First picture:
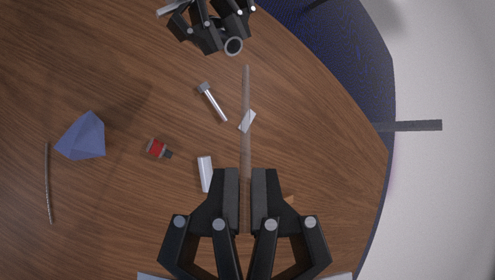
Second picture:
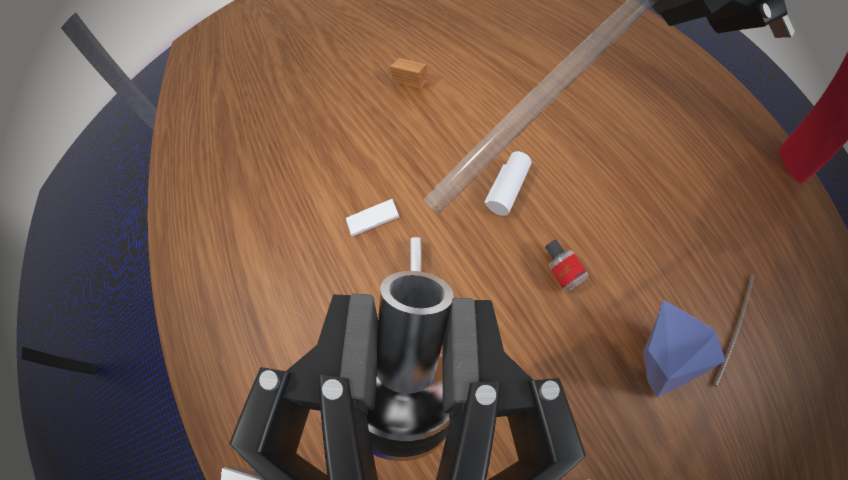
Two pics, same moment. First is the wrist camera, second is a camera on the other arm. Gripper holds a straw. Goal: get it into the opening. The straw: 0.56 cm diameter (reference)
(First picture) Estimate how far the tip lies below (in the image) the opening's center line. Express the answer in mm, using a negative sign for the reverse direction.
9.5
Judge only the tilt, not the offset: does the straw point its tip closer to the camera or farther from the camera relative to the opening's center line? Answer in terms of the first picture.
Farther
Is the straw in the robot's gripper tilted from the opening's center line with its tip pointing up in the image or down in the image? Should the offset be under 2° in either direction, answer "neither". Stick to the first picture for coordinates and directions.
Up
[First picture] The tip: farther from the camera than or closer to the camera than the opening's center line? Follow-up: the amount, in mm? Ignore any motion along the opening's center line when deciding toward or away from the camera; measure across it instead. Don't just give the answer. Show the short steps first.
The first picture: tip at (245, 67), opening at (233, 46)
The second picture: tip at (432, 205), opening at (417, 290)
Let g be the gap along the axis, d the offset away from the first picture's camera, and s the offset downward in the first picture
s ≈ 9.5 mm
In the first picture it looks 17.3 mm out along the axis: 0.6 g + 0.8 d - 0.04 s = 17.3
In the second picture it looks 0.6 mm across the axis (right is positive): -0.71 d + 0.7 s = 0.6
Solving: g = 18.1 mm, d = 8.5 mm
=> 8.5 mm farther
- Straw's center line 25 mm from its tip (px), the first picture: (245, 85)
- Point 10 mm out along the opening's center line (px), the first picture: (240, 50)
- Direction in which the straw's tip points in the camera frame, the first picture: [0.00, -0.82, 0.58]
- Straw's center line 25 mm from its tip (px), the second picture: (501, 136)
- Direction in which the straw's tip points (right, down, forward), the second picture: [-0.67, 0.66, 0.34]
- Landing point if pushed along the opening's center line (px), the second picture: (423, 265)
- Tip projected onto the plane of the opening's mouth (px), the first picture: (234, 59)
